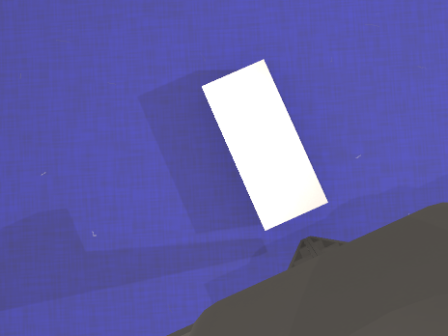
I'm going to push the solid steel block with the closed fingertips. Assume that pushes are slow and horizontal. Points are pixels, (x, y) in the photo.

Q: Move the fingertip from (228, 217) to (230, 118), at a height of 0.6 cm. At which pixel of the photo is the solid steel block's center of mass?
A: (264, 144)

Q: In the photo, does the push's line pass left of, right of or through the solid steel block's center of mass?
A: Left of it

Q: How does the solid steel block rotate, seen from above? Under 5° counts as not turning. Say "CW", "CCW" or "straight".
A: CW
